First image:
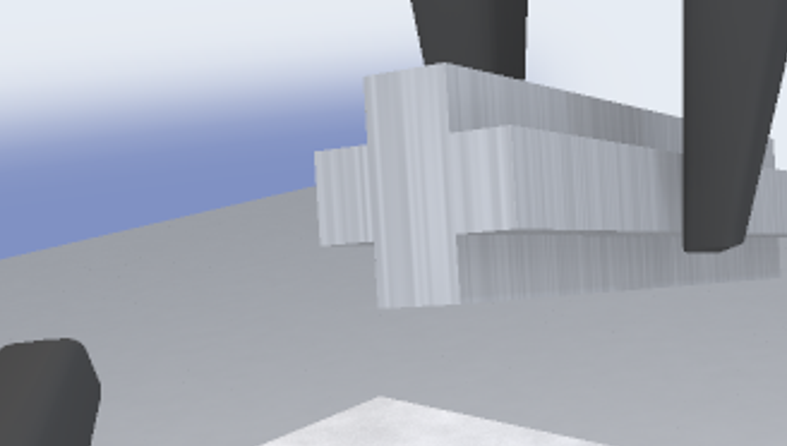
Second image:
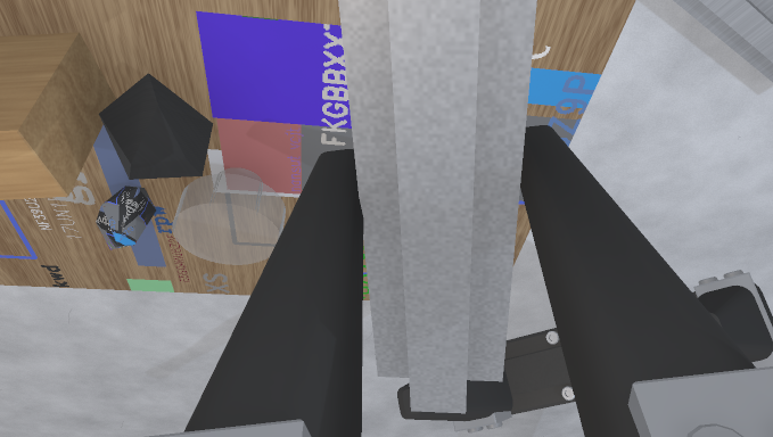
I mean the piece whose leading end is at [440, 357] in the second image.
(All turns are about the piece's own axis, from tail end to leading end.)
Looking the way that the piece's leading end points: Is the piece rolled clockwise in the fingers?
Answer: yes
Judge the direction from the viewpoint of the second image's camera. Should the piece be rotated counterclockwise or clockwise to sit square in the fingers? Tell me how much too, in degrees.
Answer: counterclockwise, 6 degrees
